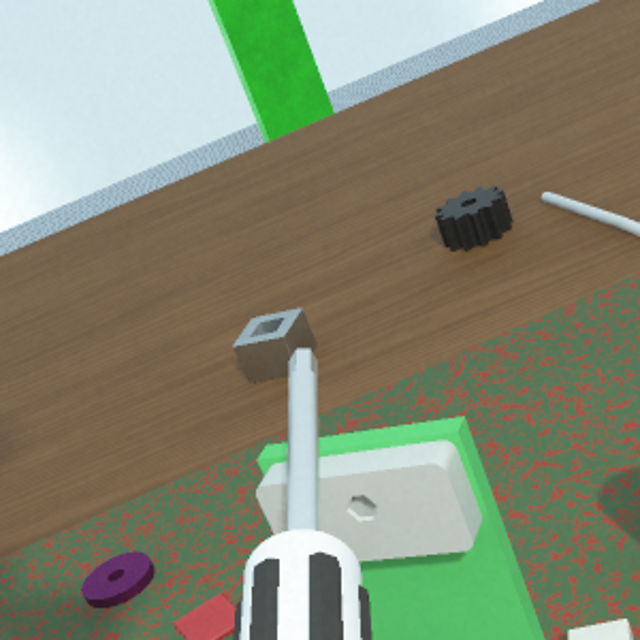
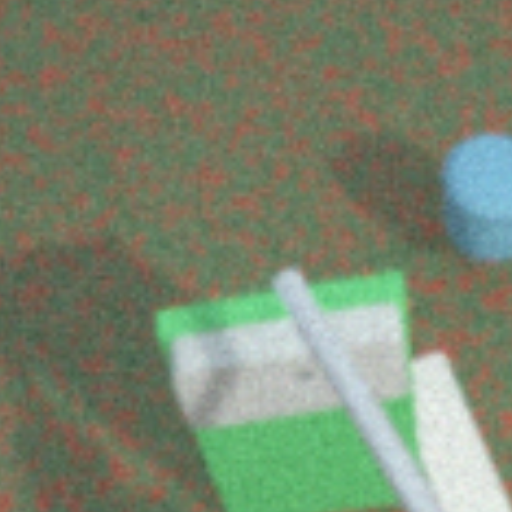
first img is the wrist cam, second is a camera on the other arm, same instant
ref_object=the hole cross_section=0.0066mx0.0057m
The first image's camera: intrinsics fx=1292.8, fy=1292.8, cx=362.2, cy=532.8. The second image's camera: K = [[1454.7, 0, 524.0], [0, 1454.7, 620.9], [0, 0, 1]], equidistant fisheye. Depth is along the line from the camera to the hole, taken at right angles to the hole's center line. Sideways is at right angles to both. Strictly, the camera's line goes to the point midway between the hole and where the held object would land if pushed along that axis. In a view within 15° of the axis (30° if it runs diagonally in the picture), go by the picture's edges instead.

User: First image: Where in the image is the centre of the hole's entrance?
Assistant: (361, 508)
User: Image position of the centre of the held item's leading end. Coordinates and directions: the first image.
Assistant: (303, 359)
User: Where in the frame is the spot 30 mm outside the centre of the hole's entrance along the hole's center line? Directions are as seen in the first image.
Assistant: (319, 592)
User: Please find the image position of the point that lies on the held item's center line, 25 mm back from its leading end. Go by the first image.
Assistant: (303, 416)
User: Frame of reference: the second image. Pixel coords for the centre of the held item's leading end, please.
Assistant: (285, 278)
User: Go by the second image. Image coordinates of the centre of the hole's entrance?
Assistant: (296, 378)
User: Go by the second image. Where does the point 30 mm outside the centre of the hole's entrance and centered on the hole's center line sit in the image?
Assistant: (312, 506)
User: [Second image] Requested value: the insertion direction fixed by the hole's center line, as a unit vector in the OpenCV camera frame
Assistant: [-0.18, -0.93, 0.33]
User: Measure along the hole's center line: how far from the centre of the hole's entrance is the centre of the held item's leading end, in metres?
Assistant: 0.002 m
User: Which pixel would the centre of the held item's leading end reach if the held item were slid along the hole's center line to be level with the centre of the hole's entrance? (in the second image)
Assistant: (284, 269)
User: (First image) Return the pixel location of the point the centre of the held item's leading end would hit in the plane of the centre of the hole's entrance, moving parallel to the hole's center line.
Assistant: (306, 354)
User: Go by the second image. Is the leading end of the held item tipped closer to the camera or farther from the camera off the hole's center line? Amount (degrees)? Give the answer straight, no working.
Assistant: 0°
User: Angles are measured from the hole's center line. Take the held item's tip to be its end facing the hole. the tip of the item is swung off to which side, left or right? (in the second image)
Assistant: left
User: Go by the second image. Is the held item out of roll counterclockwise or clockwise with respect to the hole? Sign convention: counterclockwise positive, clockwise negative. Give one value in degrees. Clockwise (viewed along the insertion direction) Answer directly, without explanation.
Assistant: -21
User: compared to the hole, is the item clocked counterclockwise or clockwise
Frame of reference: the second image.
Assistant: clockwise
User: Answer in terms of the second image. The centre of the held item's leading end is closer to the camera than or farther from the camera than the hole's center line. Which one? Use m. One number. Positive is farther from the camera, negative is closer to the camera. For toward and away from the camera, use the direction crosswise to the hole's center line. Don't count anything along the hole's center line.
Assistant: -0.041
